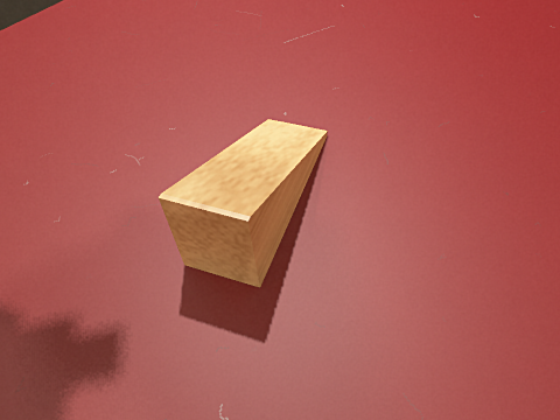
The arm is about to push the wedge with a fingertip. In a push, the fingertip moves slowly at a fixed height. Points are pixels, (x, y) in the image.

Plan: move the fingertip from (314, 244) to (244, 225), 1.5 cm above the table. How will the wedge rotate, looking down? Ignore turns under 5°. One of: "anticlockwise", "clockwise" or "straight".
clockwise
